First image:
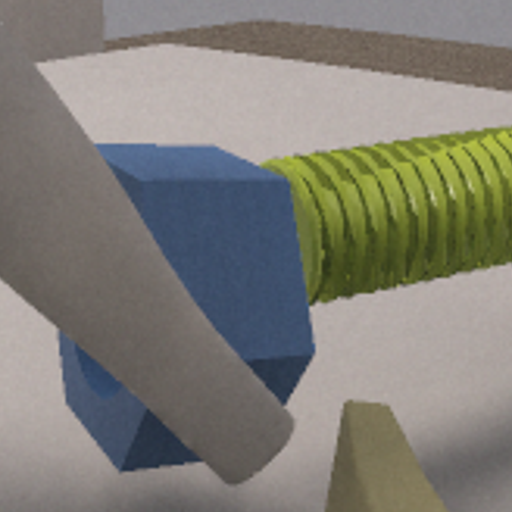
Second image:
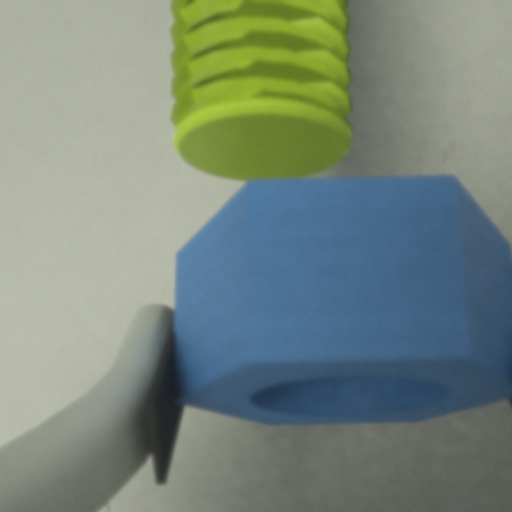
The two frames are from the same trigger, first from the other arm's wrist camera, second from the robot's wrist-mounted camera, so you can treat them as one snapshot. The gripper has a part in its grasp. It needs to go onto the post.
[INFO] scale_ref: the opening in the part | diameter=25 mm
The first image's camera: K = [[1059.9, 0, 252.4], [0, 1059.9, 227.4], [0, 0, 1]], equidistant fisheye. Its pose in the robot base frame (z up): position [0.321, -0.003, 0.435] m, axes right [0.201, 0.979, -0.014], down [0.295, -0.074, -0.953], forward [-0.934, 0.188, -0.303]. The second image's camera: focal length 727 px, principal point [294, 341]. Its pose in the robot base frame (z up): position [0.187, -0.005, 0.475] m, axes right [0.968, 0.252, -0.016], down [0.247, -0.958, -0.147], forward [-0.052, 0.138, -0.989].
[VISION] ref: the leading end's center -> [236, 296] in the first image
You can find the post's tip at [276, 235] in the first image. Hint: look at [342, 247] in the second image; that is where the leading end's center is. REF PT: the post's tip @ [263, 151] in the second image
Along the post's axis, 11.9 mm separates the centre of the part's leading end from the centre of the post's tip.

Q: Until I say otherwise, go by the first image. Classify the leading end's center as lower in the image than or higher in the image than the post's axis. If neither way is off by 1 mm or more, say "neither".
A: lower
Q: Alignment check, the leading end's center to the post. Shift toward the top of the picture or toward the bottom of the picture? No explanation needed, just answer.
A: up
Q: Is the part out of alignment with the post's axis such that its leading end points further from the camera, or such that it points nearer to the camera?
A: further
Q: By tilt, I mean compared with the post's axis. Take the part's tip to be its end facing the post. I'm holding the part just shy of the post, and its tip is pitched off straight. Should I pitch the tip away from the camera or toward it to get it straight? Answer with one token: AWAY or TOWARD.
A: TOWARD
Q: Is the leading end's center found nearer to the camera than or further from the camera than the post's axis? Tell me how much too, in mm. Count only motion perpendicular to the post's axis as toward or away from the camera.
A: nearer, 7.9 mm
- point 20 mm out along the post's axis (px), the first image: [153, 256]
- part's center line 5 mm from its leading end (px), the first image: [203, 298]
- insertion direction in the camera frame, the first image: [0.89, -0.15, 0.43]
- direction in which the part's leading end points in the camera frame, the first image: [0.88, -0.03, 0.47]
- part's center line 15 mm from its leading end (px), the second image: [347, 356]
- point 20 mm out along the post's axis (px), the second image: [265, 302]
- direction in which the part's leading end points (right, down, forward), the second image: [-0.02, -0.96, 0.27]
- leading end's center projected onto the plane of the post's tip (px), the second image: [340, 161]
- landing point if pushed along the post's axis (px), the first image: [309, 281]
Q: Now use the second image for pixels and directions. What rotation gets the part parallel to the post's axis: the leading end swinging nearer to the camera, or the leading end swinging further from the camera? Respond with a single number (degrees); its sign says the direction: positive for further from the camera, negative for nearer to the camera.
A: -7
